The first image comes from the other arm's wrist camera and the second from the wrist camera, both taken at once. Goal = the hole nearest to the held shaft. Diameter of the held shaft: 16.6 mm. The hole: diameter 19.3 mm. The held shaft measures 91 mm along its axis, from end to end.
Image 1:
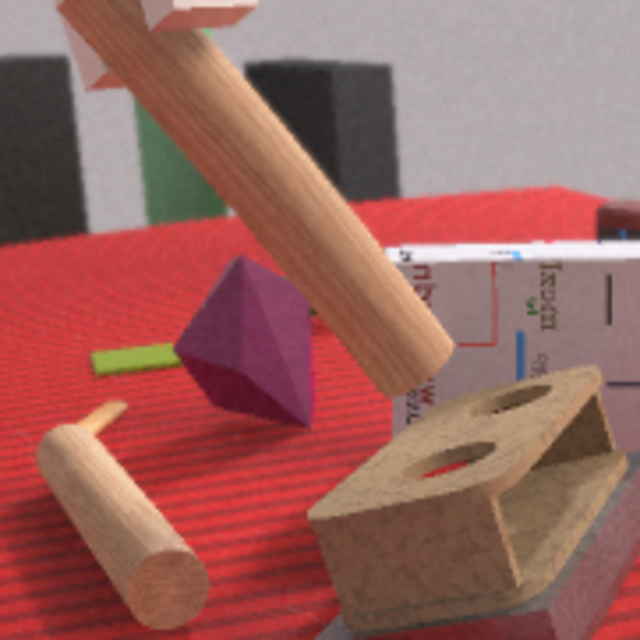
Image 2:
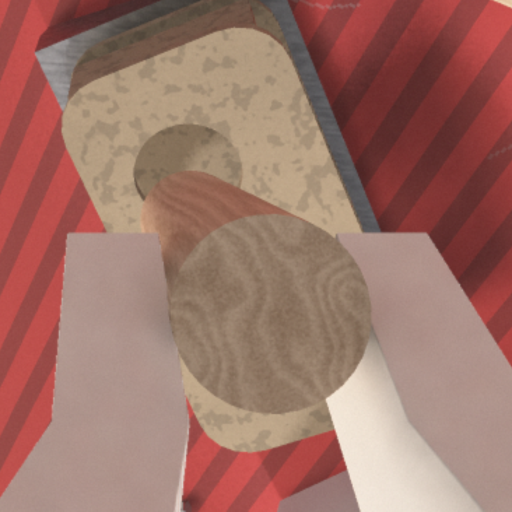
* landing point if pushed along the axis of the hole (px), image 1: [448, 460]
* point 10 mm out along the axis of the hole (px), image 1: [431, 410]
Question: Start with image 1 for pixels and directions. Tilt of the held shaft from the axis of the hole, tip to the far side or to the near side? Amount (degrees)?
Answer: far side, 13°
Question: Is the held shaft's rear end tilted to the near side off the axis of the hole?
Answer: yes
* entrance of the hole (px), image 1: [448, 460]
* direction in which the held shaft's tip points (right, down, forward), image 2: [0.07, 0.03, 1.00]
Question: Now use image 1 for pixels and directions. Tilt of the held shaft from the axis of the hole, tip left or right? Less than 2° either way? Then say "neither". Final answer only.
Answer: right
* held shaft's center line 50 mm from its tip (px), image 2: [221, 256]
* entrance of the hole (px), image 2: [187, 174]
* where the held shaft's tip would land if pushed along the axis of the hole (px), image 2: [188, 174]
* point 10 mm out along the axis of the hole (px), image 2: [189, 198]
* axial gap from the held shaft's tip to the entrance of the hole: 18 mm
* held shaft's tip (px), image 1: [417, 367]
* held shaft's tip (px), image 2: [191, 221]
